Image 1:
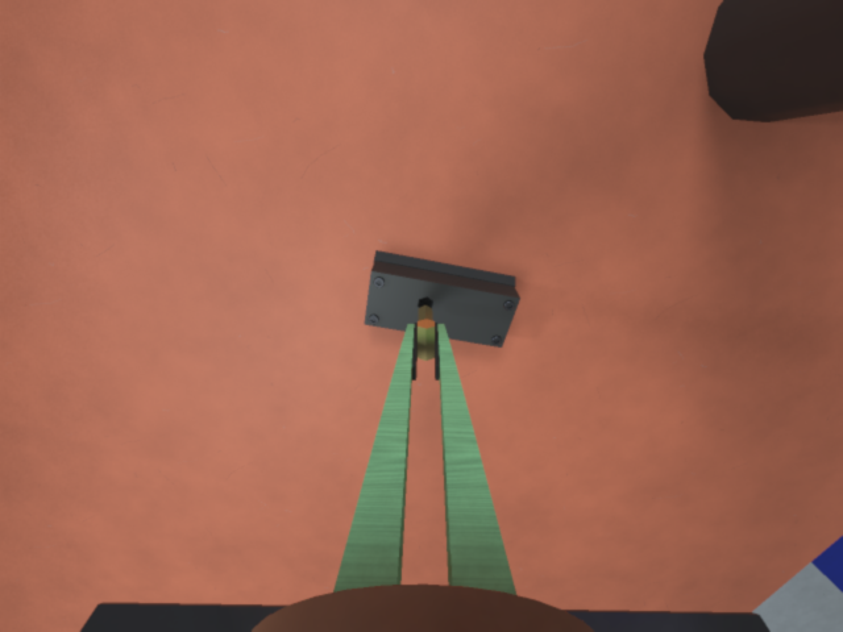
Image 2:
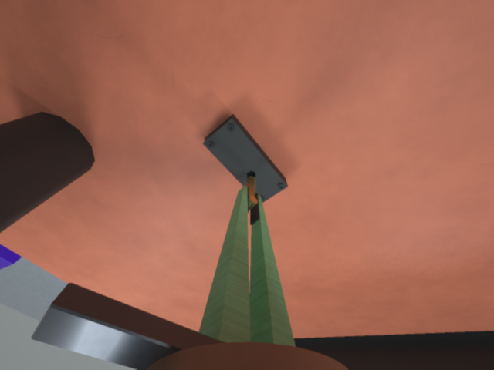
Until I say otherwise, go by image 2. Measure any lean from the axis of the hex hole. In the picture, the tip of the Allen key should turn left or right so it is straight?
left
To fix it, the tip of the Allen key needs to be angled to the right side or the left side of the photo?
It needs to be angled to the left side.
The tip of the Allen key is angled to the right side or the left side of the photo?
It is angled to the right side.
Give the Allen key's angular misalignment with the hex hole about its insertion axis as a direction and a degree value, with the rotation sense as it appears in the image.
anticlockwise 11 deg
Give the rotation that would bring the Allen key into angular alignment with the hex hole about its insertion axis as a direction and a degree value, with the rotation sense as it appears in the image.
clockwise 11 deg
